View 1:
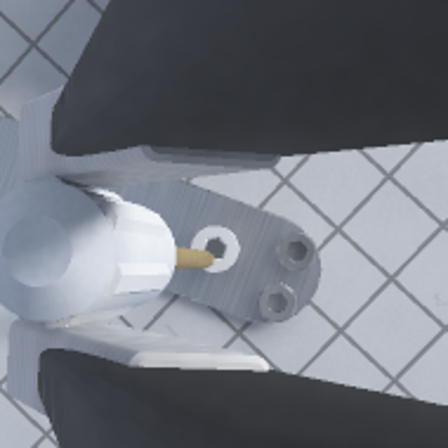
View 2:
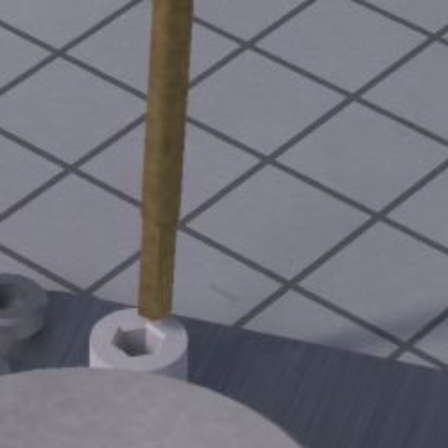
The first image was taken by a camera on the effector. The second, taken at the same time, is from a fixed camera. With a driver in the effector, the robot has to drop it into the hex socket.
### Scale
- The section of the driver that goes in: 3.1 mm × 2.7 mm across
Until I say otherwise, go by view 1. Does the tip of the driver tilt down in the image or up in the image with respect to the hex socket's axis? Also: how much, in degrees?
Down, 1 deg
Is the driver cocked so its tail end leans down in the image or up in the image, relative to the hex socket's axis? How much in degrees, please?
Up, 1 deg
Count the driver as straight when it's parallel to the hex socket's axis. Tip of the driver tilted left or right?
Right
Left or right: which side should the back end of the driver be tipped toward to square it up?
Right
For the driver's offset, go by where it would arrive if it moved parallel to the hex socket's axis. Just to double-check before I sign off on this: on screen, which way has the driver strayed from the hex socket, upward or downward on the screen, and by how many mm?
Downward, 1.8 mm
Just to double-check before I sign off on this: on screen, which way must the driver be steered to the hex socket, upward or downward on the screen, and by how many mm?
Upward, 1.8 mm
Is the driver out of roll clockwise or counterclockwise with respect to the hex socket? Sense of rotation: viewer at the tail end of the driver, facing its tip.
Counterclockwise
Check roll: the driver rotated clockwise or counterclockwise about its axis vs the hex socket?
Counterclockwise
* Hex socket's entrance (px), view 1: (214, 249)
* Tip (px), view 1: (206, 259)
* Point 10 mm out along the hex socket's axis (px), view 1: (210, 249)
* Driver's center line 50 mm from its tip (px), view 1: (166, 257)
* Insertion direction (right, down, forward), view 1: [0.20, -0.03, 0.98]
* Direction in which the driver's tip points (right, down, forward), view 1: [0.23, -0.02, 0.97]
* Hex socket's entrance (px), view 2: (138, 339)
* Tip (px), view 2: (154, 310)
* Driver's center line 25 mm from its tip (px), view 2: (169, 61)
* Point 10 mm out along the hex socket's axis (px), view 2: (139, 241)
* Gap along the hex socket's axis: 1.4 mm
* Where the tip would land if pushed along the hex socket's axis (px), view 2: (154, 324)
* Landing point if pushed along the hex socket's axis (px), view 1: (206, 259)
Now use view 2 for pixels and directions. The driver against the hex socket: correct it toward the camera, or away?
toward the camera
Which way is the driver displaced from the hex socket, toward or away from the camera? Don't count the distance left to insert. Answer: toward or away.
away
